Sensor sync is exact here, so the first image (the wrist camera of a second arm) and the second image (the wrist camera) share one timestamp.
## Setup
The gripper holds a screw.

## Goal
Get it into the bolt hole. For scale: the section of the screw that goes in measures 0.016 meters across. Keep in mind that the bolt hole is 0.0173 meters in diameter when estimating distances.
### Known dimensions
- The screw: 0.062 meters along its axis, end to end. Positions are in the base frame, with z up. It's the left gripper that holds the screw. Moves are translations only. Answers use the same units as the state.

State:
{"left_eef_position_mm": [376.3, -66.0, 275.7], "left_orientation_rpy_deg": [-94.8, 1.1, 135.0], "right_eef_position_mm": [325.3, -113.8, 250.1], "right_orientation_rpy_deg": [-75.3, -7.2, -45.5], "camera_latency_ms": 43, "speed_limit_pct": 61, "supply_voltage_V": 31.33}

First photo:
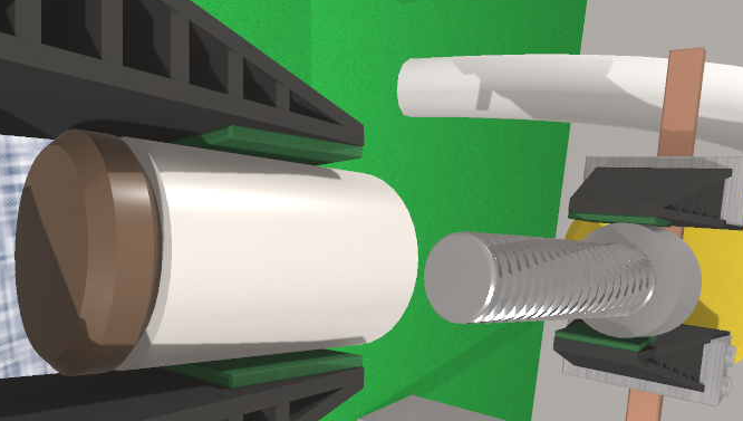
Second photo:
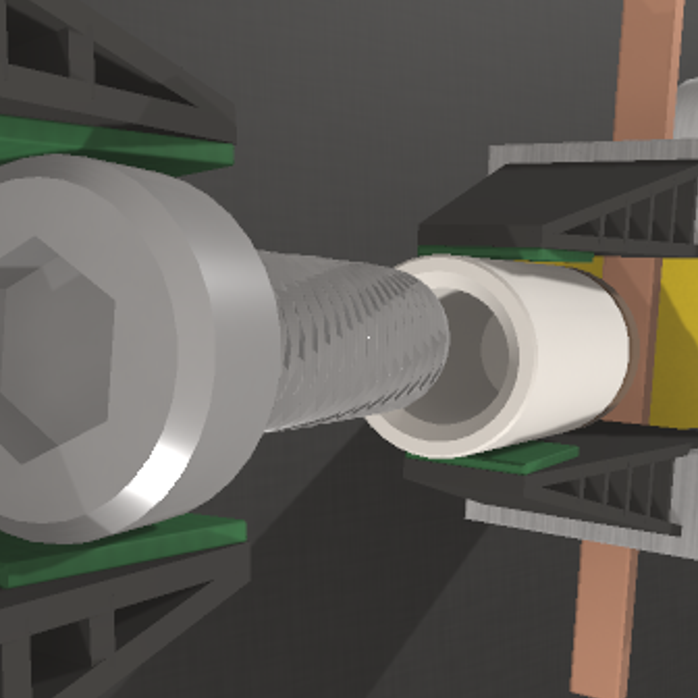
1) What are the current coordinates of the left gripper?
[376.3, -66.0, 275.7]
